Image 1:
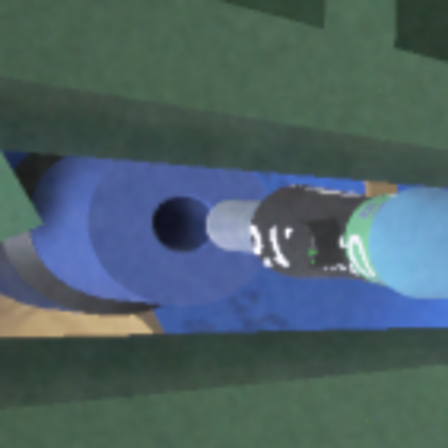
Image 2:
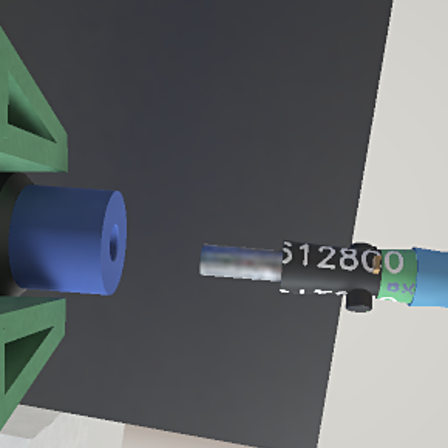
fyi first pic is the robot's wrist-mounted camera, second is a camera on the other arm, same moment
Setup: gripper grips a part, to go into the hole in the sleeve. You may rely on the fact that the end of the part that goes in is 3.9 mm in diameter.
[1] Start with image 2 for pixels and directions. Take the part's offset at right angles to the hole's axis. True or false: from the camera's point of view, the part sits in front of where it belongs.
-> True
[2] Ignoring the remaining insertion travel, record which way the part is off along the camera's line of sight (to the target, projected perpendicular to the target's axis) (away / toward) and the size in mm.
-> Toward, 1 mm
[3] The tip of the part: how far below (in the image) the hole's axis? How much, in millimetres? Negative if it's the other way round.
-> 1
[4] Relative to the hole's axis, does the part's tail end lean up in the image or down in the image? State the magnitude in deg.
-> 1 degree down
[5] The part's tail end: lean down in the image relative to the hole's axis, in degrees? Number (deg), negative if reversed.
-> 1
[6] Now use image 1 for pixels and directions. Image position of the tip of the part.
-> [233, 224]
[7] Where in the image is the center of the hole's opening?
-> [185, 223]
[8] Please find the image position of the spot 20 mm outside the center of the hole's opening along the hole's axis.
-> [311, 229]
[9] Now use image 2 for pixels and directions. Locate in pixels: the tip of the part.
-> [201, 259]
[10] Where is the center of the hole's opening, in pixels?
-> [114, 243]
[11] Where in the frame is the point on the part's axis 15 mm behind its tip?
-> [320, 269]
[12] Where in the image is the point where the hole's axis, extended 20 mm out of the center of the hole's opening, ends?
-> [270, 254]
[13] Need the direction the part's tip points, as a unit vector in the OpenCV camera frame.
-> [-1.00, -0.08, 0.01]
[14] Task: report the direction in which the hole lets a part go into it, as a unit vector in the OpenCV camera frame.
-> [-1.00, -0.07, 0.03]
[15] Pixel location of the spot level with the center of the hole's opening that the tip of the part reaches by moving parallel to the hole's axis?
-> [112, 252]
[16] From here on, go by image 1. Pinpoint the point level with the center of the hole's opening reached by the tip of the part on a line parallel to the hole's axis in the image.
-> [164, 221]
